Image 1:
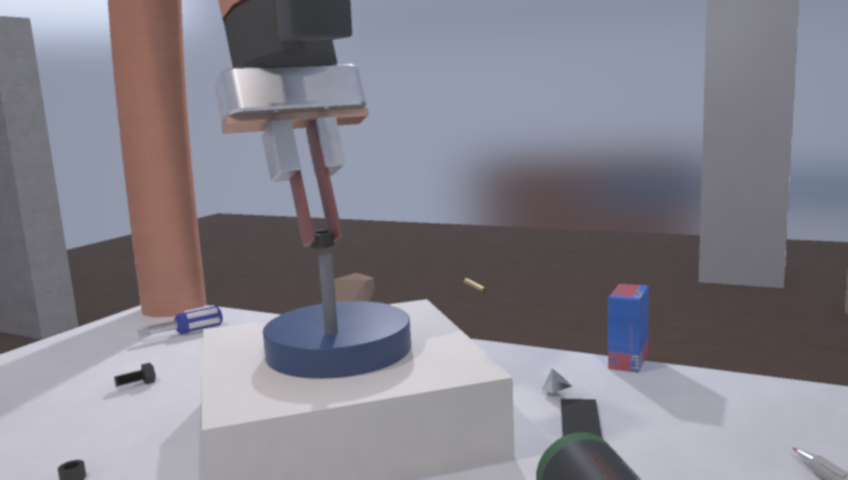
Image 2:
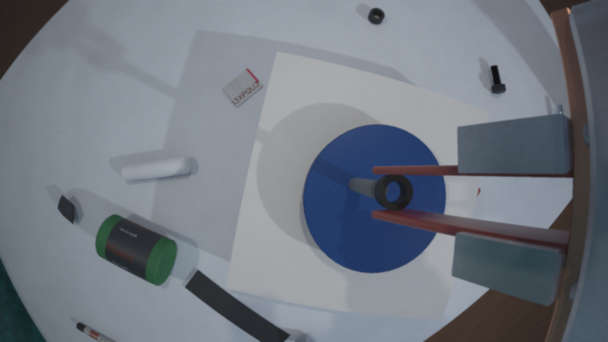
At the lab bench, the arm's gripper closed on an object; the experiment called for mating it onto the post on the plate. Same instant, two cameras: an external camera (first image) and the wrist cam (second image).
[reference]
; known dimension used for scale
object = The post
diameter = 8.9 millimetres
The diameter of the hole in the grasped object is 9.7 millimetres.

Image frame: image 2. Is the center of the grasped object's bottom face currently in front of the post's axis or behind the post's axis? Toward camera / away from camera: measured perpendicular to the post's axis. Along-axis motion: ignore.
Behind
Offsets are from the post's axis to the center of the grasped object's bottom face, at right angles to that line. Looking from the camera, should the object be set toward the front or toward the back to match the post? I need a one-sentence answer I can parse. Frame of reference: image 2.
It should be set toward the front.
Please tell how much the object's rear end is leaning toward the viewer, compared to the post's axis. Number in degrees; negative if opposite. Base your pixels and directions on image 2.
3
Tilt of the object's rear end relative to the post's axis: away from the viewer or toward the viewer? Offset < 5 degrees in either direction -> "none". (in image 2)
none
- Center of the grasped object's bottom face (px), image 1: (322, 245)
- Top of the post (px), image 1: (325, 253)
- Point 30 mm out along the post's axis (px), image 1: (321, 208)
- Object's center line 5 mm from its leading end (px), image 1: (322, 238)
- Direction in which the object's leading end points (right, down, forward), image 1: [0.04, 0.97, 0.25]
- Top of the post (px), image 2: (379, 190)
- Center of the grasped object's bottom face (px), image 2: (390, 191)
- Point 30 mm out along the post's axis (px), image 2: (402, 195)
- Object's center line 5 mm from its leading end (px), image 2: (393, 192)
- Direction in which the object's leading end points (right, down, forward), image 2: [0.03, 0.02, 1.00]
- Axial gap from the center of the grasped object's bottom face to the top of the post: 5 mm
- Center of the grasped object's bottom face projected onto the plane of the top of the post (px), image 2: (387, 190)
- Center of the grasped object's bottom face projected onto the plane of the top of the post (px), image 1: (323, 252)
